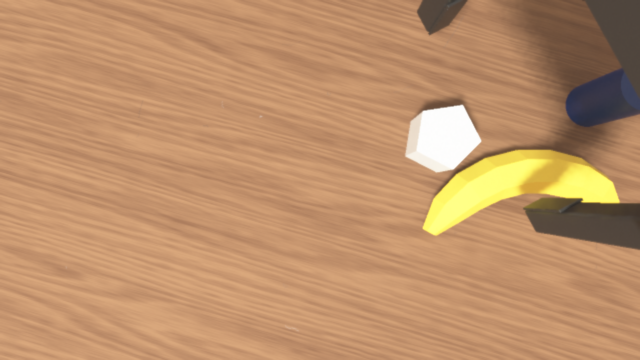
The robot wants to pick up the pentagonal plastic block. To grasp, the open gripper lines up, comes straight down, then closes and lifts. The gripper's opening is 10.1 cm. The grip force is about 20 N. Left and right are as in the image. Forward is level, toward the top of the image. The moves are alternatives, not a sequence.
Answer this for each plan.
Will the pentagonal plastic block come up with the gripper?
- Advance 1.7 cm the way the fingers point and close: No
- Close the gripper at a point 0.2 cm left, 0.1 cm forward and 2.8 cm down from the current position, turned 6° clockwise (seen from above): Yes
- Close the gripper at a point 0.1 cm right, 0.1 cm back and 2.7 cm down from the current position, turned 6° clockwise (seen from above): Yes
